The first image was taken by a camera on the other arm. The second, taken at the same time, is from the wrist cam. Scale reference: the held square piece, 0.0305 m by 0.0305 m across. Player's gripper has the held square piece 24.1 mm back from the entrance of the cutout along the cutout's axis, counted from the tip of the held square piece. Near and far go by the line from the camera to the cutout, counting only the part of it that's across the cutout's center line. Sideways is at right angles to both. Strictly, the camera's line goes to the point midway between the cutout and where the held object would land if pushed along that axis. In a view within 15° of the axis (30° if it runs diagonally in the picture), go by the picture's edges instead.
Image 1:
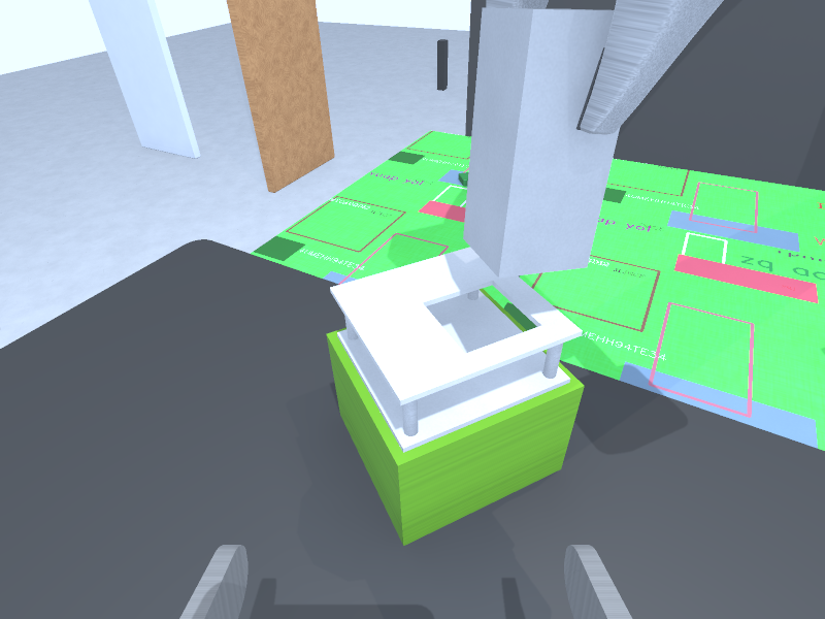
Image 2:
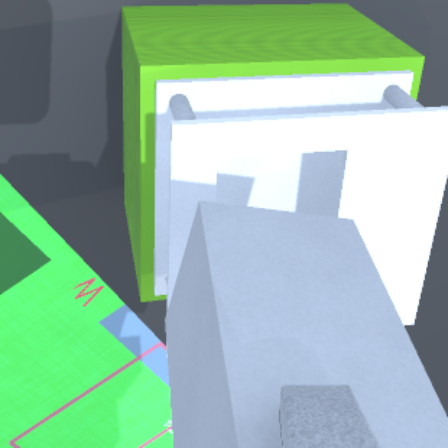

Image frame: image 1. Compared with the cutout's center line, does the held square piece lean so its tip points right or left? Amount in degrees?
left, 1°
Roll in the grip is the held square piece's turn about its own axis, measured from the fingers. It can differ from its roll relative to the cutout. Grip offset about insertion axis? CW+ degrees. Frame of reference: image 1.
+13°
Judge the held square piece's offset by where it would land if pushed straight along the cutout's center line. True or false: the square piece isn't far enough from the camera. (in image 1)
False
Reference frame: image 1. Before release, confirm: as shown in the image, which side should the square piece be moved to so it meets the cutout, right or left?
Left
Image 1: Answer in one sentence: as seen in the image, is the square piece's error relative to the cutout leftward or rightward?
Its error is rightward.
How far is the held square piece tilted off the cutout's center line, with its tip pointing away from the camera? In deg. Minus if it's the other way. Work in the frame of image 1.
-7
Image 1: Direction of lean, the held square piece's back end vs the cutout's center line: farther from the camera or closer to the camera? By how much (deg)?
farther, 7°
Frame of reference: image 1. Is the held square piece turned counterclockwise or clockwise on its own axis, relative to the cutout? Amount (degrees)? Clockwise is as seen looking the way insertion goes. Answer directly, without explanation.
clockwise, 10°
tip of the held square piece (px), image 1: [521, 252]
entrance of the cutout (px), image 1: [480, 313]
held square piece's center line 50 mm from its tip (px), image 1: [546, 90]
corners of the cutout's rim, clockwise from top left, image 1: [422, 302], [492, 280], [542, 325], [465, 353]
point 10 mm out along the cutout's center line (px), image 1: [482, 291]
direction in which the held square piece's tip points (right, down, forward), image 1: [-0.02, 0.85, 0.53]
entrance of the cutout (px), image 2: [278, 211]
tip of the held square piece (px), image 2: [256, 270]
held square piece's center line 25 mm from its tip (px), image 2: [283, 379]
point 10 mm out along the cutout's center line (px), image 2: [291, 236]
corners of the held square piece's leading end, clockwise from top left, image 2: [199, 200], [353, 219], [305, 330], [164, 319]
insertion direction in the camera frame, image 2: [-0.22, -0.41, 0.88]
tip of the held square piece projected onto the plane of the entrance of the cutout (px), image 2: [228, 204]
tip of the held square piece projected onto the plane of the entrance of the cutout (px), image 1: [514, 308]
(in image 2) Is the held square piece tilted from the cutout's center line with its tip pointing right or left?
right
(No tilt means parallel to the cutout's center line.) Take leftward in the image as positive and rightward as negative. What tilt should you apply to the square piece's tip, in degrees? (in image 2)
7°
